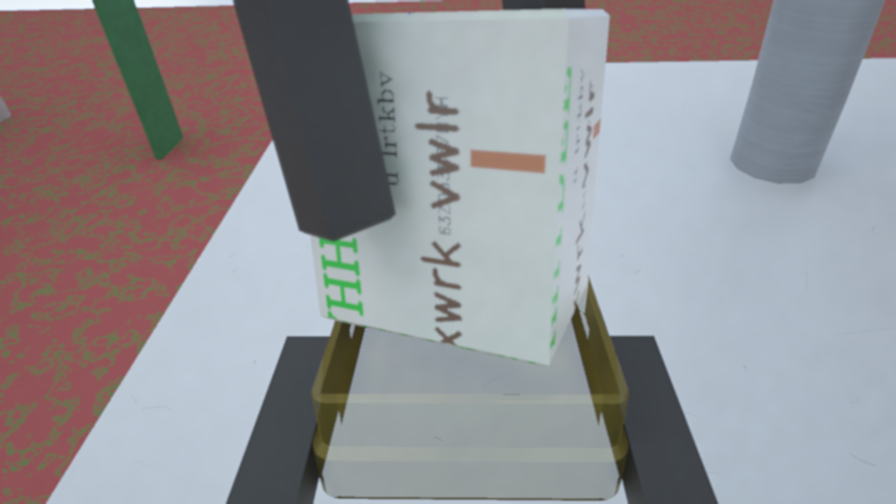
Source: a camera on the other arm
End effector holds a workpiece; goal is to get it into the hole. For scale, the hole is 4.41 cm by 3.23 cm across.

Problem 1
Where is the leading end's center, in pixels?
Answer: (459, 303)

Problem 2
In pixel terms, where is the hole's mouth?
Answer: (468, 323)

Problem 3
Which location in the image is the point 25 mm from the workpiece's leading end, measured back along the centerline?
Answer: (457, 174)

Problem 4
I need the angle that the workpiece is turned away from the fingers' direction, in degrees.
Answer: 9

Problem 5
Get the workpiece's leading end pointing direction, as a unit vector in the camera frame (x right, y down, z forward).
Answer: [0.02, 0.92, 0.39]

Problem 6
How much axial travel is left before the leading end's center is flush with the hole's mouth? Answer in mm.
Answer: 3 mm

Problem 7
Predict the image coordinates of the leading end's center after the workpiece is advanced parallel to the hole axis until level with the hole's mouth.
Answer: (460, 316)

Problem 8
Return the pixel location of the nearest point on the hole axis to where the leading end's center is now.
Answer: (468, 311)

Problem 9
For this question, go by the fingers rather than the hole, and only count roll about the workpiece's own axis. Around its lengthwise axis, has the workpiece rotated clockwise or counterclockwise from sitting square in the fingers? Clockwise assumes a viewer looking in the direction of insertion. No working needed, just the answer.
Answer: Counterclockwise

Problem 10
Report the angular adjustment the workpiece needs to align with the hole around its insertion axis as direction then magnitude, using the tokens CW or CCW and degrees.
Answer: CCW 22

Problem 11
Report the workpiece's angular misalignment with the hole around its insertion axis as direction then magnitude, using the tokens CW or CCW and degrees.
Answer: CW 22

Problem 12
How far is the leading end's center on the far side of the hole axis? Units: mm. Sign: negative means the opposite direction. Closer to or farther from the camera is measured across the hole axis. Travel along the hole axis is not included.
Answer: 2

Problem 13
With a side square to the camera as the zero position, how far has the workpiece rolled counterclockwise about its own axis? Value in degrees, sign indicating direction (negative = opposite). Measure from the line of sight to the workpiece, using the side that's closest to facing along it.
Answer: -23

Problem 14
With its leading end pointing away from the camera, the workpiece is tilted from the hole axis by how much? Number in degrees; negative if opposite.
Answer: -8

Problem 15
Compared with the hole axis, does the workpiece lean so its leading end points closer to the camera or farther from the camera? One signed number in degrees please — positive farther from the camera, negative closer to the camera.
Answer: -8
